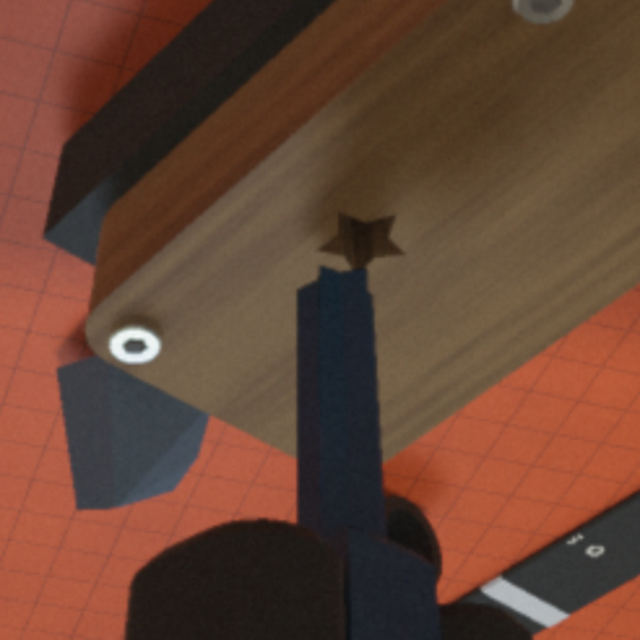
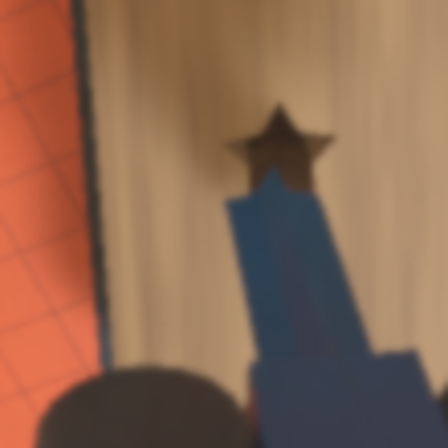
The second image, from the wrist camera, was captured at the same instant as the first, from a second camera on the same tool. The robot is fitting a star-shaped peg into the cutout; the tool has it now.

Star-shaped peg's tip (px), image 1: (337,281)
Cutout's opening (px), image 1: (362,241)
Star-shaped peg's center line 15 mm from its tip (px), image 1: (342,438)
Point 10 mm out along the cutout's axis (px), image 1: (370,327)
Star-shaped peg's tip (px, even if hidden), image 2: (270,207)
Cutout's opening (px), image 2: (280,157)
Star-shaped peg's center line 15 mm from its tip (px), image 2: (301,322)
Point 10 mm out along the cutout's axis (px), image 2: (289,208)
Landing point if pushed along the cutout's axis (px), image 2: (268,189)
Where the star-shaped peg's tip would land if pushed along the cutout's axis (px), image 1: (335,251)
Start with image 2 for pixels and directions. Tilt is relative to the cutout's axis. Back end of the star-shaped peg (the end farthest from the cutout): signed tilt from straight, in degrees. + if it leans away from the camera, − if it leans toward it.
8°
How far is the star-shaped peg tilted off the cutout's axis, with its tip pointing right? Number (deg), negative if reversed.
-4
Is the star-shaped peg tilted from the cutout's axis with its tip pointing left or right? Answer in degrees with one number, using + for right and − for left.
-4
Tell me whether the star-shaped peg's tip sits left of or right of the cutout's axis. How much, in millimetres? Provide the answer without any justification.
1.4 mm left
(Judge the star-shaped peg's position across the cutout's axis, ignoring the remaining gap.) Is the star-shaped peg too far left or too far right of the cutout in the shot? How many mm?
Left, 1.4 mm
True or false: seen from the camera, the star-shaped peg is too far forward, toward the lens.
False
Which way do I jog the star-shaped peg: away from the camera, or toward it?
toward
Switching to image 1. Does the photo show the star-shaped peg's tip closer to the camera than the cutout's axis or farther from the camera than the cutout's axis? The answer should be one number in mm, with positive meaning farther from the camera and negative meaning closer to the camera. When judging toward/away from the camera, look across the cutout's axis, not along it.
+1.1
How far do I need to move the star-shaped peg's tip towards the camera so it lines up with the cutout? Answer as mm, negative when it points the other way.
+1.1
